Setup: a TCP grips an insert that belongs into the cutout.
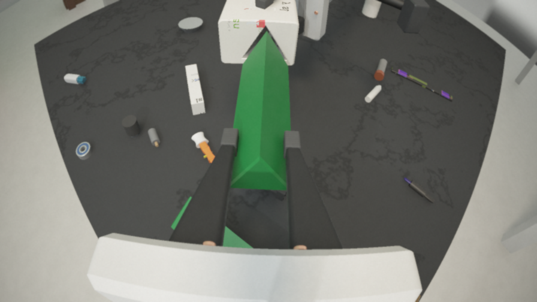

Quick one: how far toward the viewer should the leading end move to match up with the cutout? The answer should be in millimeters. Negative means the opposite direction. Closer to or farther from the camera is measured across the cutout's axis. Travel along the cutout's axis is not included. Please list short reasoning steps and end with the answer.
Leading end at [265, 53], cutout at [264, 48]
Gap along the axis ≈ 10.8 mm
Pushed straight in, it lands at [266, 46]
Its miss has a component of 1.9 px toward the viewer
Scale that way ≈ 0.91 px/mm
Offset = 1.9 / 0.91 = 2.1 mm
Answer: -2.1

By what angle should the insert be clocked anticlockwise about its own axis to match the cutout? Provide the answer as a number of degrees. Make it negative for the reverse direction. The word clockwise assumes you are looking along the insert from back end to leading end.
0
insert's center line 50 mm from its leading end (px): [263, 91]
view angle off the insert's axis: 34°
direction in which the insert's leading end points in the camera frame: [0.02, -0.82, 0.58]
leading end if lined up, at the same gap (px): [264, 55]
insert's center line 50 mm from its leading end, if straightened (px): [263, 91]
